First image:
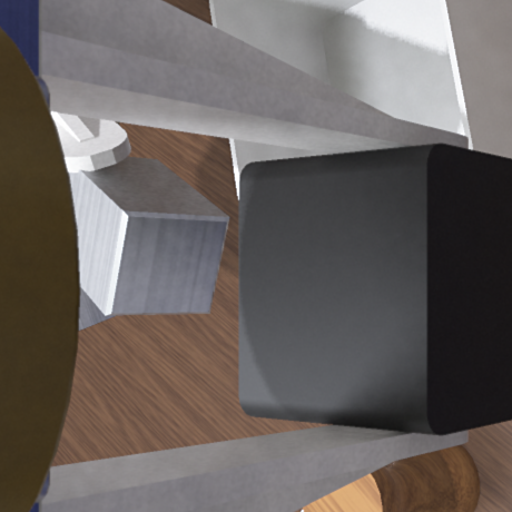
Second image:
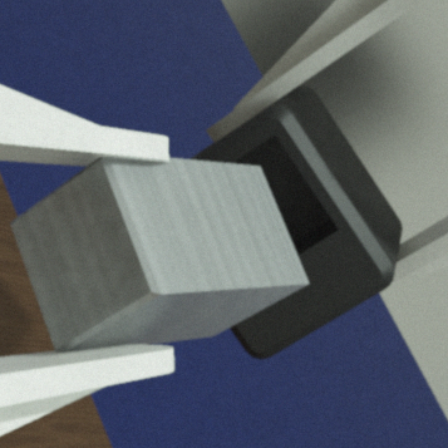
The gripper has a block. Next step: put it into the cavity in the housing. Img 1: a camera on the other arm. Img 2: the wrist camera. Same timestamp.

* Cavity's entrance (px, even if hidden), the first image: (297, 260)
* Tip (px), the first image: (170, 266)
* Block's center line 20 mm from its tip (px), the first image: (133, 230)
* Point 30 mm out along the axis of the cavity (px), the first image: (187, 262)
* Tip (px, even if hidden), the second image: (239, 252)
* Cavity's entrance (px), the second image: (260, 212)
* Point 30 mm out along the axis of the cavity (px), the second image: (231, 250)
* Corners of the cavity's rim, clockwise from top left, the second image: (183, 196), (275, 134), (339, 229), (246, 287)
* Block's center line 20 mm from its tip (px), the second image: (165, 254)
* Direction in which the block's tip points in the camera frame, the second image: [0.58, -0.04, 0.81]
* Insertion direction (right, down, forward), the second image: [0.20, -0.28, 0.94]
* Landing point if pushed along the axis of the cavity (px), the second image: (269, 211)
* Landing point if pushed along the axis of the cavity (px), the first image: (290, 264)
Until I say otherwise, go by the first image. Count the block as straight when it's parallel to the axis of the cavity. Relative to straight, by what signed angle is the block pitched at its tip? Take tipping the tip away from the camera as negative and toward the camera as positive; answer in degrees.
+15°
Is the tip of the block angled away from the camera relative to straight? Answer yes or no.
no
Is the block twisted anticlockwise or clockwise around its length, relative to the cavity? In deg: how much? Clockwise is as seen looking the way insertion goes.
3 degrees clockwise
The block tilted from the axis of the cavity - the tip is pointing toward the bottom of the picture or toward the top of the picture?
Down
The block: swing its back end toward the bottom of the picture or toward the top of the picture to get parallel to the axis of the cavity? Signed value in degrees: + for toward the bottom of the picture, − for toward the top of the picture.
23
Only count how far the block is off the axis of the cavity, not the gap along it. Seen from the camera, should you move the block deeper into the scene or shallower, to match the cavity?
Deeper
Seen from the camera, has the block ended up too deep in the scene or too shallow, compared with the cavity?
Too shallow
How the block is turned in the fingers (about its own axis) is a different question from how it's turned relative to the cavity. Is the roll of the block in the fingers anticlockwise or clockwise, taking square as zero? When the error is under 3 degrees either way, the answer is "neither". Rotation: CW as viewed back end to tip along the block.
Anticlockwise
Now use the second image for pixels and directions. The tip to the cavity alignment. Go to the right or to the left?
Left
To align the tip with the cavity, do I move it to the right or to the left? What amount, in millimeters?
1.9 mm left
